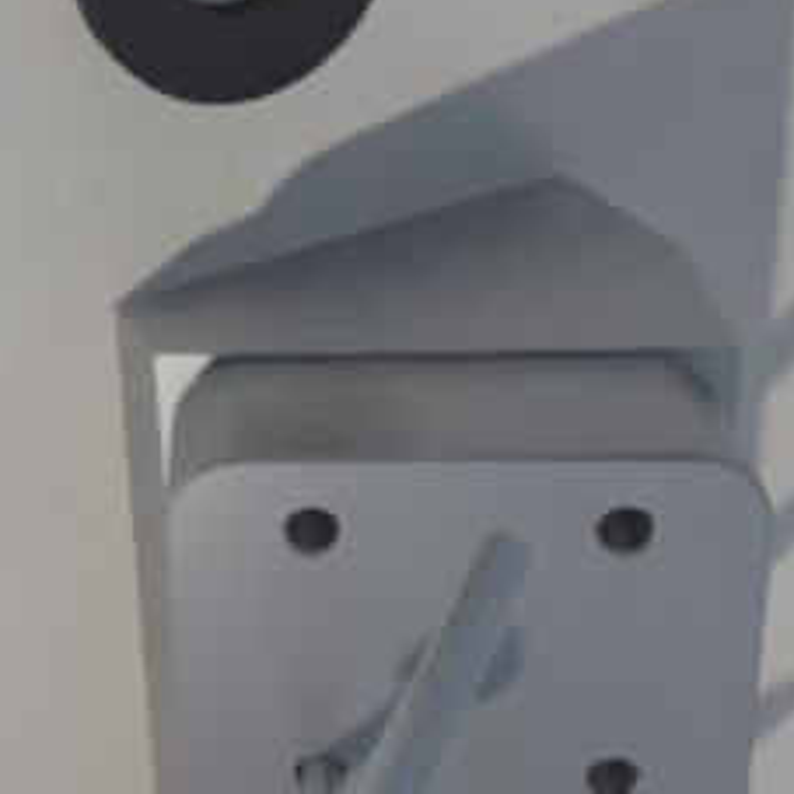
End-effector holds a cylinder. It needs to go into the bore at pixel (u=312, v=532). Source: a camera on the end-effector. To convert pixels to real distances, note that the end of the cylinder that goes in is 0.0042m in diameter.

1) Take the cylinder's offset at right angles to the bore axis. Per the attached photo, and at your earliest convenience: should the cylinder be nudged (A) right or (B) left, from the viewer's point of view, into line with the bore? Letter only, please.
B

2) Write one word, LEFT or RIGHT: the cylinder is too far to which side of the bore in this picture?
RIGHT

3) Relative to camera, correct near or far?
Far

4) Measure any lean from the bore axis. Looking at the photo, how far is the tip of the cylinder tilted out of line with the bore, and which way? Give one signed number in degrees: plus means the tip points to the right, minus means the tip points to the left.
27.8°

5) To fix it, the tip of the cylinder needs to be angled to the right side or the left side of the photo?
It needs to be angled to the left side.
